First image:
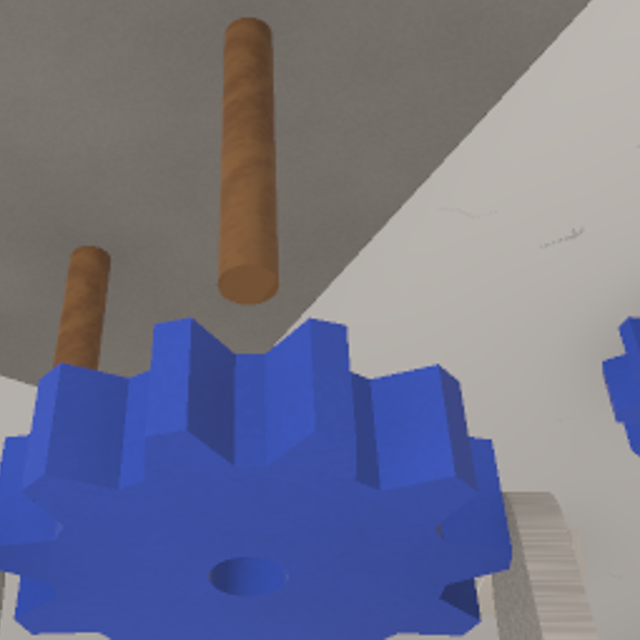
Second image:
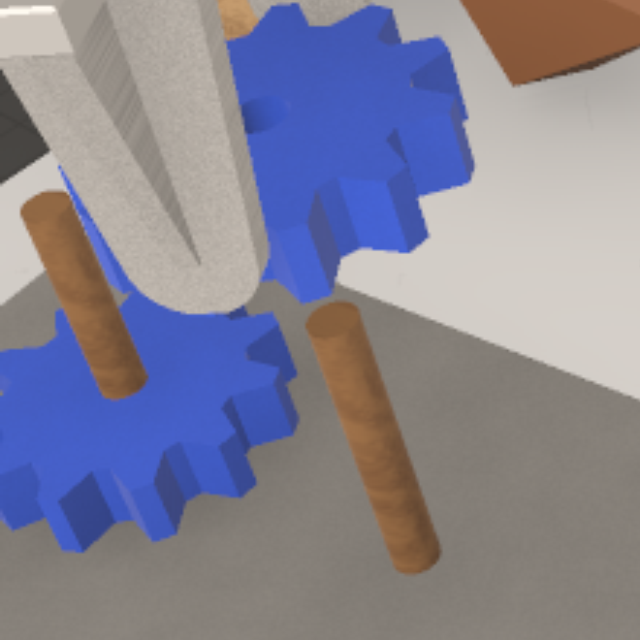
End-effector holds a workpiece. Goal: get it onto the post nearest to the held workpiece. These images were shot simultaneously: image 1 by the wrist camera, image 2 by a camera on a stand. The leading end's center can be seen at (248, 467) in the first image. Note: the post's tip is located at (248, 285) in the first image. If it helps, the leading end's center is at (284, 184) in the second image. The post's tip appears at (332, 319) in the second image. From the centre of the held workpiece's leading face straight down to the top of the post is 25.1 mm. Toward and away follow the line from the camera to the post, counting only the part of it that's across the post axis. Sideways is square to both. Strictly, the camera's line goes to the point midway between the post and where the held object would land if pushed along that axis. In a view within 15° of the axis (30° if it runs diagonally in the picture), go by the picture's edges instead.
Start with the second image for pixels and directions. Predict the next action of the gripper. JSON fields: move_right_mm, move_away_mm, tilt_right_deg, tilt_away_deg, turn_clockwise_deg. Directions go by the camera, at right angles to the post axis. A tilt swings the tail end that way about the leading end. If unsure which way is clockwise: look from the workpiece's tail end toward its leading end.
{"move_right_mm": 0.0, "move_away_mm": 0.0, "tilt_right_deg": 0, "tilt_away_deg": 0, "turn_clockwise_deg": 0}
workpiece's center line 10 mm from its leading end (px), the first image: (248, 557)
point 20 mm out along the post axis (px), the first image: (248, 425)
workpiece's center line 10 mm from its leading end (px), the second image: (264, 126)
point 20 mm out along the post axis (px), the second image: (294, 213)
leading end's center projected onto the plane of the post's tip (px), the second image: (333, 319)
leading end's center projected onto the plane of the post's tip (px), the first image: (248, 285)
